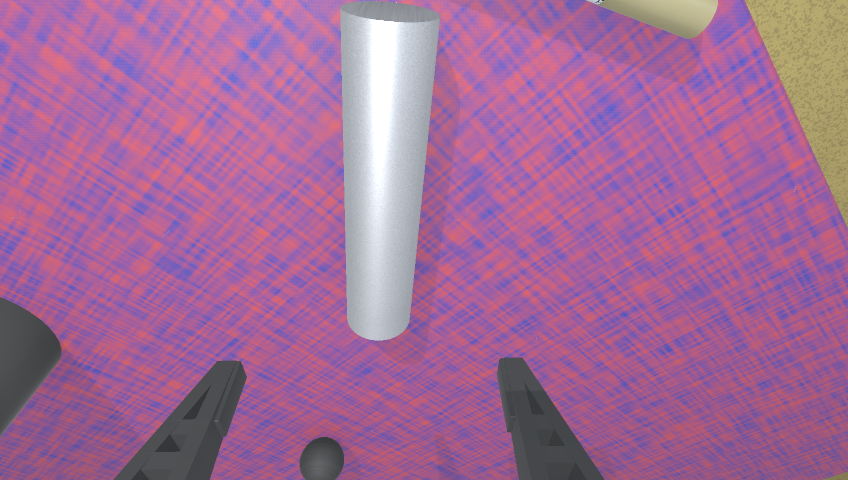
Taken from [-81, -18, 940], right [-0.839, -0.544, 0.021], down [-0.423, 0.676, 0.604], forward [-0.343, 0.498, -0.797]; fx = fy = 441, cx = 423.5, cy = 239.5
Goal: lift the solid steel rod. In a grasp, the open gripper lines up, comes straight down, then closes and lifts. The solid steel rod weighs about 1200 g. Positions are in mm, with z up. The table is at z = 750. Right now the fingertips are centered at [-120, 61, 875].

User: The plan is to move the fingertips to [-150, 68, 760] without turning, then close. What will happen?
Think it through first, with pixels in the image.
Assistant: Open fingertips: [375, 194] and [501, 194]
Their height above the table: 10 mm
Way in: a finger hits the solid steel rod at [371, 229].
Answer: A finger hits the solid steel rod on the way in.

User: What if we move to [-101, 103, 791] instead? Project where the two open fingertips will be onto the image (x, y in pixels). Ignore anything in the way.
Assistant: [227, 240] and [370, 239]

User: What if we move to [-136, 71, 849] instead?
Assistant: [311, 331] and [505, 329]
